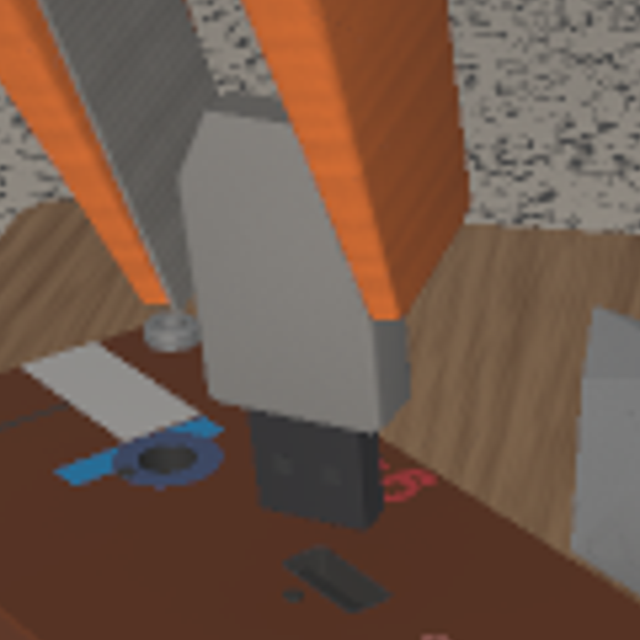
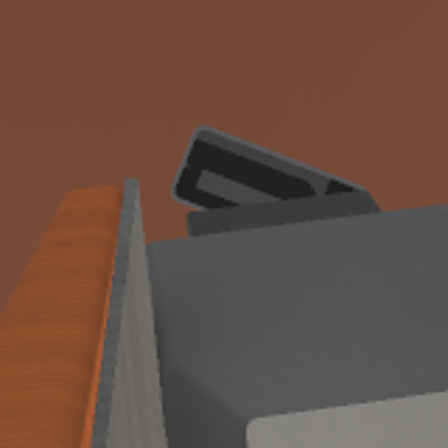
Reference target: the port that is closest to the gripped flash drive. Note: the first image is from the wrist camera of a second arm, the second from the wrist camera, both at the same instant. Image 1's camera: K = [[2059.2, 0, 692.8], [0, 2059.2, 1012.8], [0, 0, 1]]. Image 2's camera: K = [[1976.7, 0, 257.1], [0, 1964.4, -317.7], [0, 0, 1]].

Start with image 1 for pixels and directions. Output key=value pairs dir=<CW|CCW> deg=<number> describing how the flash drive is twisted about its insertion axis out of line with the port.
dir=CCW deg=28

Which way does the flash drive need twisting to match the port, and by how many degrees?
Clockwise, 28°

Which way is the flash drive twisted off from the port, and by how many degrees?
Counterclockwise, 28°

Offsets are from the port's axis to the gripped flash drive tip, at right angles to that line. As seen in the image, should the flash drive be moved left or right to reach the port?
Right

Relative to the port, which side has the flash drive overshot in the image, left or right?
Left

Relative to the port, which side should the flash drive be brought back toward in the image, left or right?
Right
